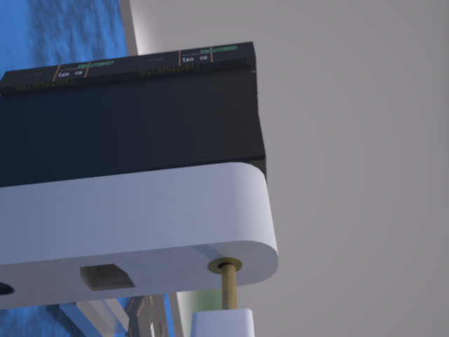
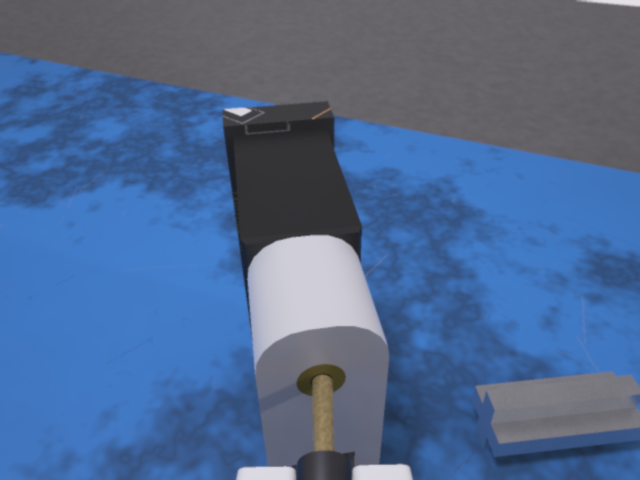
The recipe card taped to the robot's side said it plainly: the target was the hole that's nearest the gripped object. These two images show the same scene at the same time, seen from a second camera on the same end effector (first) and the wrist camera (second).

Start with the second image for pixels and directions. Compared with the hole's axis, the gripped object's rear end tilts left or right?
left

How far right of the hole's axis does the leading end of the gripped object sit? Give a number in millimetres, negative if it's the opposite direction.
0.3

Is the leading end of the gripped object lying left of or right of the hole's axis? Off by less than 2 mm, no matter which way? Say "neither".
neither

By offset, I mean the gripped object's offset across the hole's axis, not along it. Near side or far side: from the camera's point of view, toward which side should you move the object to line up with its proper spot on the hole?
Far side

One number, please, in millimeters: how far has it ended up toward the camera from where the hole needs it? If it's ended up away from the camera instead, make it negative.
+0.9 mm

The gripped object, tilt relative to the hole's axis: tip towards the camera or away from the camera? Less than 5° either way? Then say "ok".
ok
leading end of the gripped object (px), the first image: [228, 267]
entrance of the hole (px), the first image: [224, 266]
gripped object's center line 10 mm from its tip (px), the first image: [229, 298]
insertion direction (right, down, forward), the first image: [-0.06, -0.74, 0.67]
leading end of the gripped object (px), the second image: [322, 378]
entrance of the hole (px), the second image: [321, 380]
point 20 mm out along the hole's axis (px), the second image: [339, 473]
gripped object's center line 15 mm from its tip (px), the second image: [323, 448]
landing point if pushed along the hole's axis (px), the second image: [322, 377]
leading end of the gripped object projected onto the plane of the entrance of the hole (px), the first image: [228, 266]

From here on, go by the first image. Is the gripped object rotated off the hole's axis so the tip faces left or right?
right

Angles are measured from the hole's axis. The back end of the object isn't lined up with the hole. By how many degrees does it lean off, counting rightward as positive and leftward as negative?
-2°
